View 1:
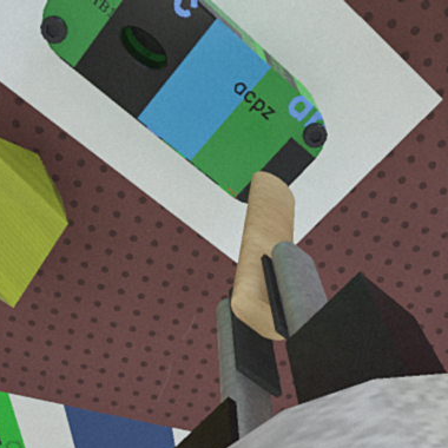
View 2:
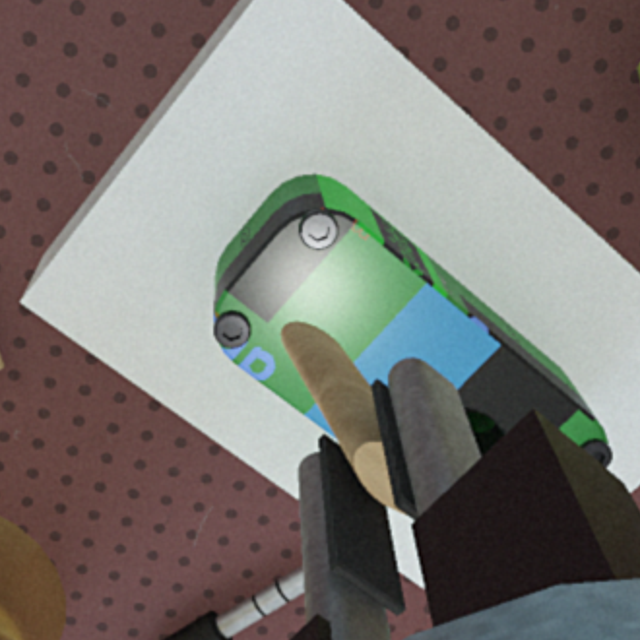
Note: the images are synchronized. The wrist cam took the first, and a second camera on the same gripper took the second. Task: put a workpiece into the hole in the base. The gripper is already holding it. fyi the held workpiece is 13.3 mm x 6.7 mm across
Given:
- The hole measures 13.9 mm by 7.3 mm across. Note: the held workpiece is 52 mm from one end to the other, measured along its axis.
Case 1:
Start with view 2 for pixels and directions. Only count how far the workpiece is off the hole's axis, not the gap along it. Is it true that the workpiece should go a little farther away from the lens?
Yes

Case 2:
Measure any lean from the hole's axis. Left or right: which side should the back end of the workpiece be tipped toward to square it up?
Left

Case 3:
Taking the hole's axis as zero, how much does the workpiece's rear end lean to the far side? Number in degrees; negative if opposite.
-3

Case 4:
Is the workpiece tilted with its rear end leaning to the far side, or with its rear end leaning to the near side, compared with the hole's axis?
near side
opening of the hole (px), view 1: (143, 48)
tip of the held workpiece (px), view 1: (273, 190)
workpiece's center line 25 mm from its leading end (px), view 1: (268, 242)
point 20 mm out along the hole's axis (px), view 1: (135, 64)
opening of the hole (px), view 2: (479, 434)
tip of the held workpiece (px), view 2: (315, 351)
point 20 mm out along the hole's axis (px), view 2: (502, 485)
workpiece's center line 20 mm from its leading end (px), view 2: (342, 391)
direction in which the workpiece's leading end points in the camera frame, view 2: [-0.17, -0.35, 0.92]
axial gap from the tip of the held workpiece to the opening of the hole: 27 mm
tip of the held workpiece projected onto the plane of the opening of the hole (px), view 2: (304, 293)
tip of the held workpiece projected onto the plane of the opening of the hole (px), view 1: (266, 155)
